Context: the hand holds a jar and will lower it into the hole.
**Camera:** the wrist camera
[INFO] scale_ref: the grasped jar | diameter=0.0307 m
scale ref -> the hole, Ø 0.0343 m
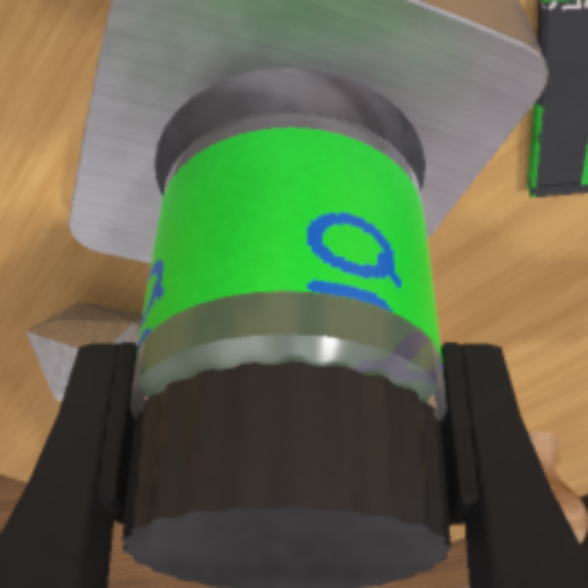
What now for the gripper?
It's lined up and straight, so push it straight in.
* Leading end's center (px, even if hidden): [292, 198]
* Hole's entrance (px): [289, 177]
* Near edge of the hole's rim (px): [291, 68]
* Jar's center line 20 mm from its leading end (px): [289, 338]
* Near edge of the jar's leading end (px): [294, 114]
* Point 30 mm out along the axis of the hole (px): [285, 389]
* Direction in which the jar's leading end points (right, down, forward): [0.00, -0.82, 0.57]
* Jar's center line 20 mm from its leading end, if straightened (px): [289, 339]
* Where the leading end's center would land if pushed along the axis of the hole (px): [292, 171]
